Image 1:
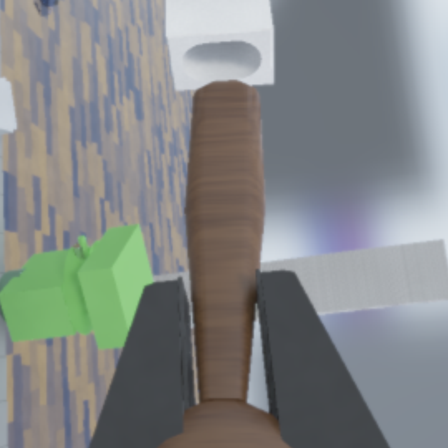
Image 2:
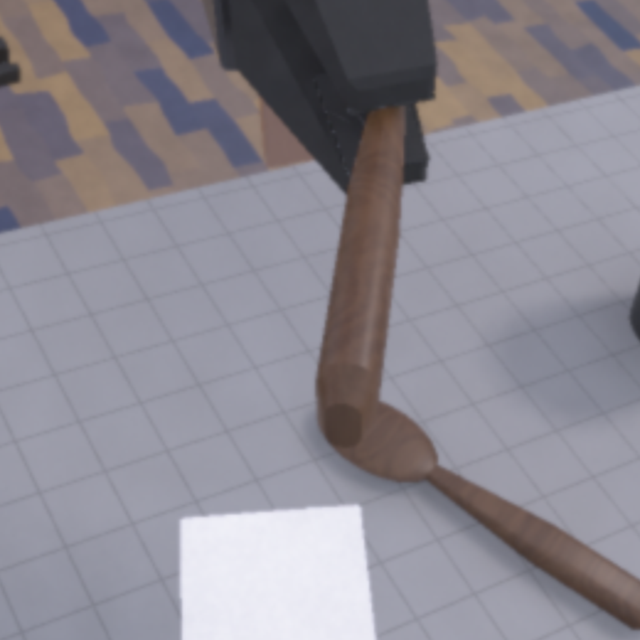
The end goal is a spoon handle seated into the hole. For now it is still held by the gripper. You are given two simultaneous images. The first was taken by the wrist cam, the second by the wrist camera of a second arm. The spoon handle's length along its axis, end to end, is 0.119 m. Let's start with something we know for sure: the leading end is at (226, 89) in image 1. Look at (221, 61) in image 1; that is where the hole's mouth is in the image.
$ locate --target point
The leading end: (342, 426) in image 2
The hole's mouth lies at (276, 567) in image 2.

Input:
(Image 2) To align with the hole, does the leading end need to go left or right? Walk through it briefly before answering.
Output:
Leading end at (342, 426), hole at (276, 567)
Gap along the axis ≈ 18.9 mm
Pushed straight in, it lands at (357, 558)
Its miss has a component of 81.9 px right
Scale that way ≈ 8.63 px/mm
Offset = 81.9 / 8.63 = 9.5 mm
So: left
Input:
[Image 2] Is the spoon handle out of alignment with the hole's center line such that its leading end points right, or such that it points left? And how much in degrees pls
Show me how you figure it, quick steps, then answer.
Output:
Leading end at (342, 426)
50 mm back along its center line: (380, 167)
If it were straight, that would be at (312, 156)
The difference has a component of 67.2 px right
At about 6.65 px/mm, that's 67.2 / 6.65 = 10.1 mm
Its back end leans asin(10.1 / 50) = 12° that way, so its leading end points left
So: left, 12°
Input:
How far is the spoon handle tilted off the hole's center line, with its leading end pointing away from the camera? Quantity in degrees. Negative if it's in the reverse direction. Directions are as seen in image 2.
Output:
-3
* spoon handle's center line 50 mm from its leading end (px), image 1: (224, 255)
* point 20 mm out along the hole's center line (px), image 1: (225, 121)
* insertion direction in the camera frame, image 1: [-0.03, -0.76, 0.65]
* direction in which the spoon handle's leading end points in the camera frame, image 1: [0.02, -0.61, 0.79]
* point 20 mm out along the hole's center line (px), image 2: (267, 428)
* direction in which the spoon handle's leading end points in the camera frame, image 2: [-0.14, 0.82, -0.55]
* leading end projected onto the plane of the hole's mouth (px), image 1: (222, 32)
